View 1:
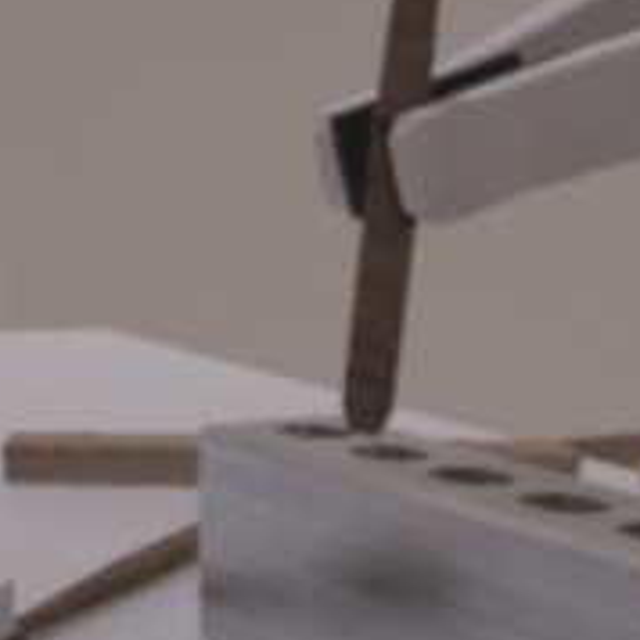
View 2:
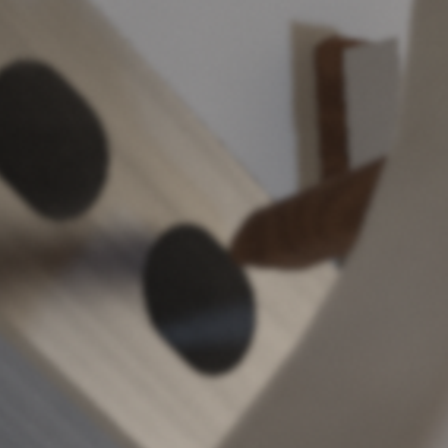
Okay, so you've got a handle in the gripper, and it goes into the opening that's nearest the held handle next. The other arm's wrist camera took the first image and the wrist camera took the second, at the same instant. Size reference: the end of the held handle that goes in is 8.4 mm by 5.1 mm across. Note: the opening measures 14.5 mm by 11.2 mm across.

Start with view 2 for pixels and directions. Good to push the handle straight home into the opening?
No. Tilt the handle's tail end 7.2° toward the bottom of the picture and 6.8° further from the camera, pivoting on its leading end. Twist it 28.3° clockwise, as seen from its tail end. Move the handle 3 mm toward the bottom of the picture and 3 mm nearer to the camera. Then slide it straight in.
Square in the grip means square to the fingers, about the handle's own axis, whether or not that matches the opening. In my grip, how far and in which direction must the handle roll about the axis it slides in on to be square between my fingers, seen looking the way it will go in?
28.3° clockwise
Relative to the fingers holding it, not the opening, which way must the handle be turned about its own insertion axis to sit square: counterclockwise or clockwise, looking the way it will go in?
Clockwise
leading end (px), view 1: (364, 432)
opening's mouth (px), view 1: (388, 452)
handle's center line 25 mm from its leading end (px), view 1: (383, 272)
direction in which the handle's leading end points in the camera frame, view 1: [-0.13, 0.90, 0.41]
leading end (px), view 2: (251, 251)
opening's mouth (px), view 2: (201, 299)
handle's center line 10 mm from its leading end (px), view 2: (324, 222)
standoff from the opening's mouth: 3 mm
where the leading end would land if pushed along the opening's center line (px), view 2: (223, 256)
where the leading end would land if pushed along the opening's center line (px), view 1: (363, 454)
